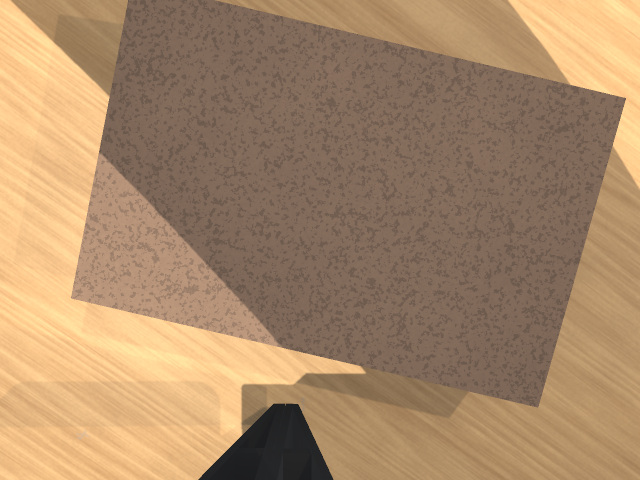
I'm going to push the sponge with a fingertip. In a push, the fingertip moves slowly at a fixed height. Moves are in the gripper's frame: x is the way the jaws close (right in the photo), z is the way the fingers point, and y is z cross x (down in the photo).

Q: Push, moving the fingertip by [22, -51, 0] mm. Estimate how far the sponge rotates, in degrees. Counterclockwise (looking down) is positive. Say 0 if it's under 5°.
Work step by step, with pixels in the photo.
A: The push goes from [285, 423] to [375, 218].
In the photo, it goes mostly up.
The center of mass is at [339, 200].
The push's line passes right of the center of mass.
Pushing up, right of the center of mass, turns it counterclockwise.
Answer: 19
